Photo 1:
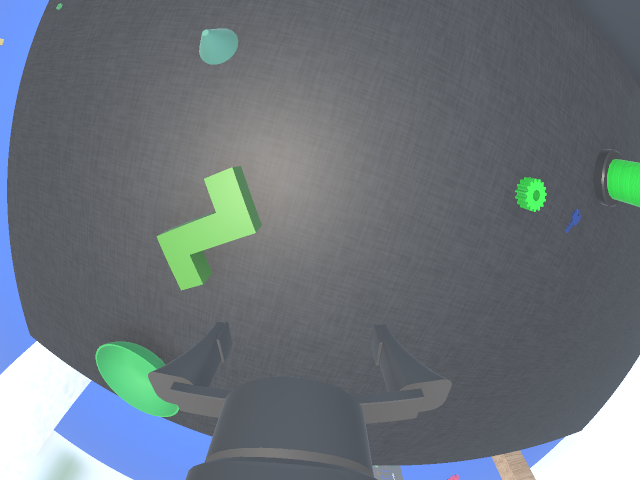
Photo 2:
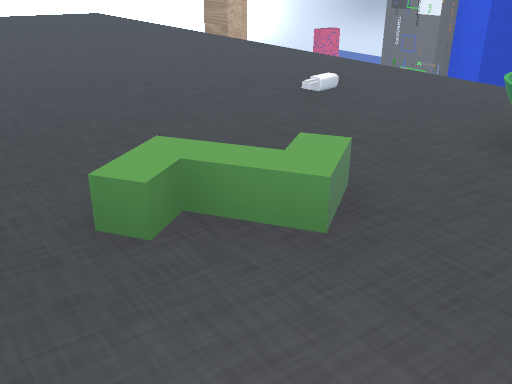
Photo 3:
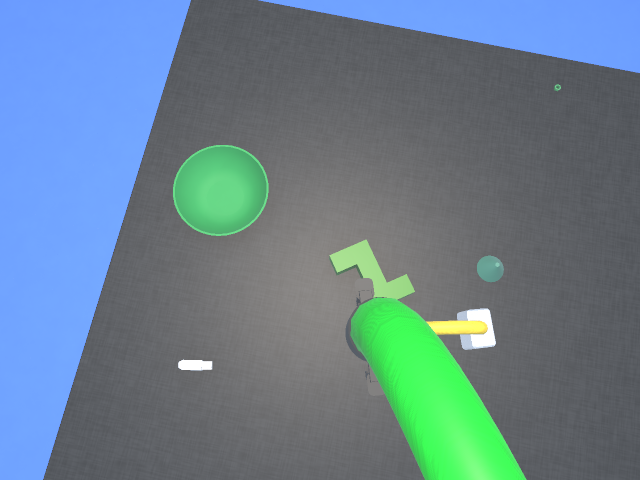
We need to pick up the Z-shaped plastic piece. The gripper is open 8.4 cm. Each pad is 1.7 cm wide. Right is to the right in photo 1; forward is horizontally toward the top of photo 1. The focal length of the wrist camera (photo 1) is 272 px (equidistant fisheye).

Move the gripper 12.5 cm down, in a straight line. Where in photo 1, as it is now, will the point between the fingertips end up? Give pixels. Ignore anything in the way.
(307, 258)

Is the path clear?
Yes.
